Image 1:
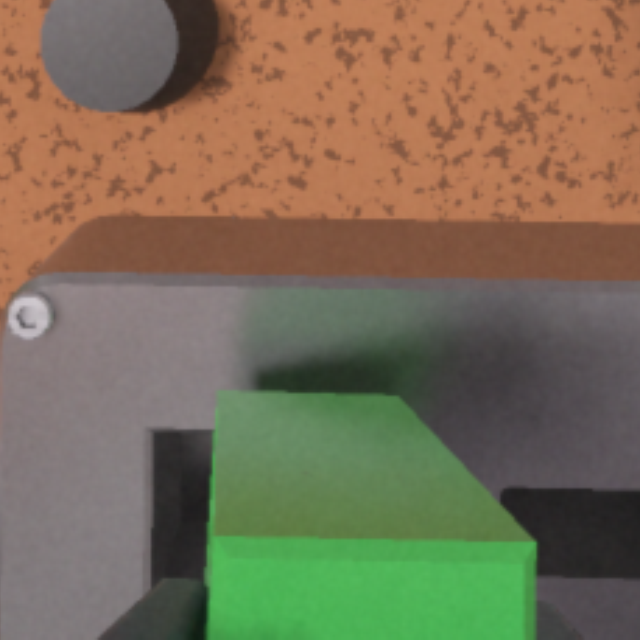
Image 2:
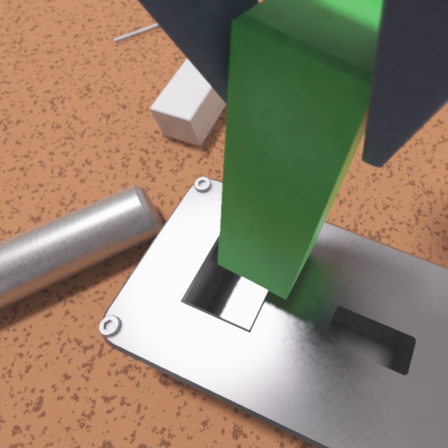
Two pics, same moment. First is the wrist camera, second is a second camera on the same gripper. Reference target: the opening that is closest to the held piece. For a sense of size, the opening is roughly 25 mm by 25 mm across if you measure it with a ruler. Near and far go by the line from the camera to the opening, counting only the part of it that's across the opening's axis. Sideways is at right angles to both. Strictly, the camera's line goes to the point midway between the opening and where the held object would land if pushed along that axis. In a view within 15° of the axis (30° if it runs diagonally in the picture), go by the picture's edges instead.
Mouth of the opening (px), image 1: [237, 525]
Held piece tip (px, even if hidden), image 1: [302, 489]
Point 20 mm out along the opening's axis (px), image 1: [219, 602]
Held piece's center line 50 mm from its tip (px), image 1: [334, 598]
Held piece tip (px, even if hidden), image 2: [269, 253]
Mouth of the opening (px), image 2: [233, 280]
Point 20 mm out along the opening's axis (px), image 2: [222, 262]
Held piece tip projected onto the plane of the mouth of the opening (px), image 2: [271, 264]
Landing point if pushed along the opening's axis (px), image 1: [308, 452]
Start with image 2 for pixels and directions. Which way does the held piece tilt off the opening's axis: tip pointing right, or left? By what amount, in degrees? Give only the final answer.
Left, 15°
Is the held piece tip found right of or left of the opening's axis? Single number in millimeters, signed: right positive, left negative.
14.5
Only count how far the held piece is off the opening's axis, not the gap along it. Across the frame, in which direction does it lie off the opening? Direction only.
right
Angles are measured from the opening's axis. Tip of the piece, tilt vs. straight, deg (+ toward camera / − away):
4°
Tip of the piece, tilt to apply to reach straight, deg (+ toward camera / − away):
-4°
